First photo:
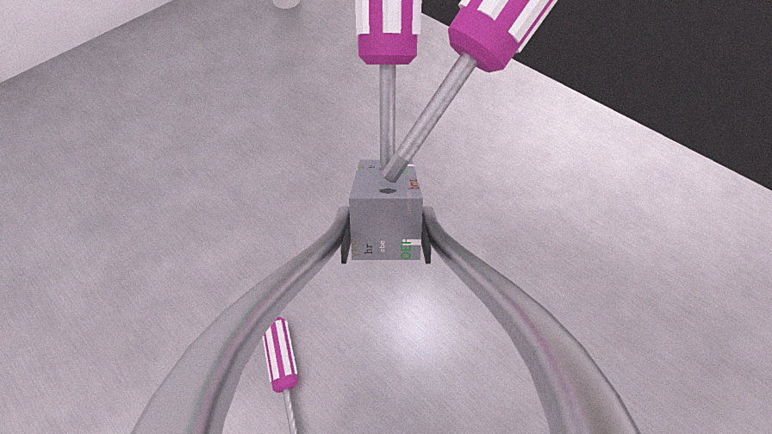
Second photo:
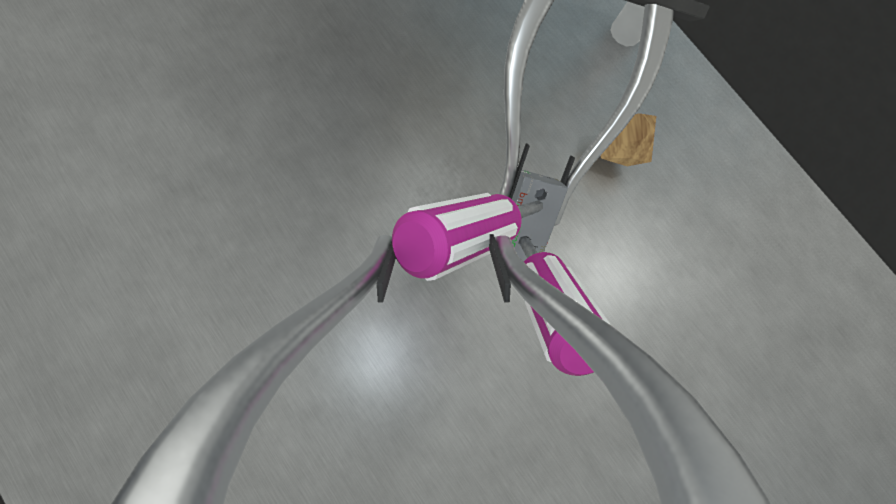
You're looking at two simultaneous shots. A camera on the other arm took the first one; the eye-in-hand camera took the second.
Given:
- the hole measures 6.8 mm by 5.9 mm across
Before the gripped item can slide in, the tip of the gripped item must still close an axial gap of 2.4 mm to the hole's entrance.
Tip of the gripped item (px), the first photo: (388, 178)
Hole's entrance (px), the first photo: (387, 190)
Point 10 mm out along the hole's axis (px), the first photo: (387, 162)
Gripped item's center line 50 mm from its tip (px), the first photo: (471, 55)
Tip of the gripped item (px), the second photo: (538, 206)
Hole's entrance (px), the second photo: (541, 195)
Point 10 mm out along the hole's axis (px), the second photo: (545, 199)
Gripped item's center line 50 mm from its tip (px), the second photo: (499, 218)
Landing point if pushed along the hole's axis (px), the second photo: (537, 204)
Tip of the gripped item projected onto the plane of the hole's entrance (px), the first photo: (388, 184)
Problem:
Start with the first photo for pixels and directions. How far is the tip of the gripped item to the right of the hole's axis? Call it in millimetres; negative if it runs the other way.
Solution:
0.1
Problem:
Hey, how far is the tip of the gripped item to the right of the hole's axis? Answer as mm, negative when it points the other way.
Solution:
0.1
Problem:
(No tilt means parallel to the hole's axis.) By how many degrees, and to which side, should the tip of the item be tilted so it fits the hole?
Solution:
33° to the right
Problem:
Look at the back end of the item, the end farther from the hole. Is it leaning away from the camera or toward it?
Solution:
Away
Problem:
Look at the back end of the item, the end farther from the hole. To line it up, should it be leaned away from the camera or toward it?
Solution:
Toward it
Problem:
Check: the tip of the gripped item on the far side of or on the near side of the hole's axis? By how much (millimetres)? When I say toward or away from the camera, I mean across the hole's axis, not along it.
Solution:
Far side, 5.8 mm
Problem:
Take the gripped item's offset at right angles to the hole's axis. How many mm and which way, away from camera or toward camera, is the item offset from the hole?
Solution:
5.8 mm away from the camera.
